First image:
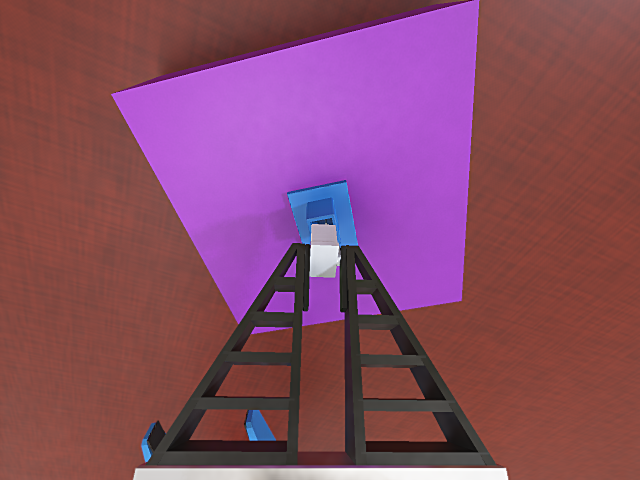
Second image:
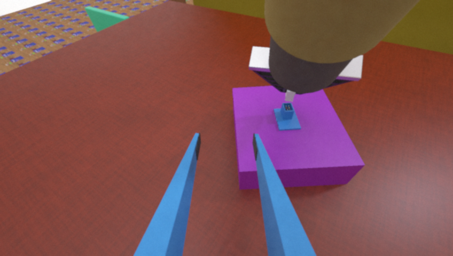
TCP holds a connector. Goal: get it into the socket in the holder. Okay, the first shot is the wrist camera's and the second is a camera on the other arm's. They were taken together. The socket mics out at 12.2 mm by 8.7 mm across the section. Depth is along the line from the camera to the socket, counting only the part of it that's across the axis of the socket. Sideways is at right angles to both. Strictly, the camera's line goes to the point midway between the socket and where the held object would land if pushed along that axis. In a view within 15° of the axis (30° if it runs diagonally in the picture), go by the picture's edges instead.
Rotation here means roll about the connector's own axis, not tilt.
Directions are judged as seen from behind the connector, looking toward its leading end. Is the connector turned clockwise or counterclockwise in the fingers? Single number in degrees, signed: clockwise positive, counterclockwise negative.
0
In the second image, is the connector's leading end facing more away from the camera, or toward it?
away
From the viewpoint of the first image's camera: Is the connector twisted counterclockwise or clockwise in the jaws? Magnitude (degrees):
0°
